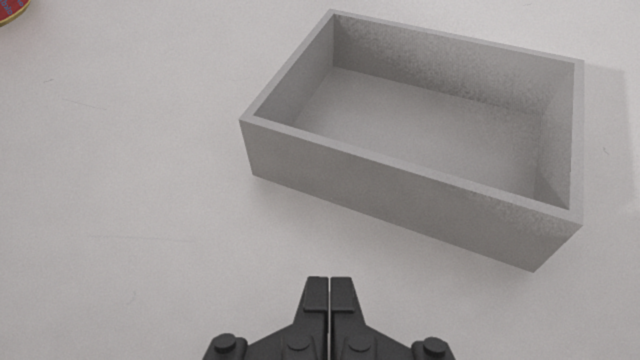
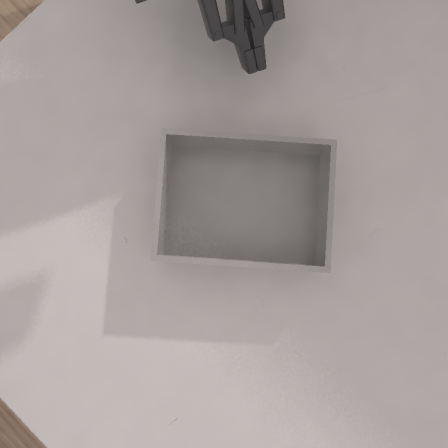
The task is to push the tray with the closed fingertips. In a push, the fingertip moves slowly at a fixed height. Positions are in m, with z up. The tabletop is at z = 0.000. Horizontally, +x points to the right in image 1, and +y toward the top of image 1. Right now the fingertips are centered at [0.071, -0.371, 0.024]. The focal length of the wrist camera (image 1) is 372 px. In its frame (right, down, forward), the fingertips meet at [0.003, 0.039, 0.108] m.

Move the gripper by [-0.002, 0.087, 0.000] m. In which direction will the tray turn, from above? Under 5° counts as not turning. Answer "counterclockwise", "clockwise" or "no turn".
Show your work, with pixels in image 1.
The push goes from [329, 313] to [320, 110].
In image 1, it goes mostly up.
The center of mass is at [412, 127]. Projected to the push's height, it's at [417, 107].
The push's line passes left of the center of mass.
Pushing up, left of the center of mass, turns it clockwise.
Answer: clockwise

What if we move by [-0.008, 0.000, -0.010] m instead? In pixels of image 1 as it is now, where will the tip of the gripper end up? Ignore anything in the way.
[303, 323]

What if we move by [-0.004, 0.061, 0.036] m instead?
[312, 79]

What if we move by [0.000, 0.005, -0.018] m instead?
[328, 315]

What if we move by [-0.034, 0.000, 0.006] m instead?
[208, 307]

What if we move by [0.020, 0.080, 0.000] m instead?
[372, 120]
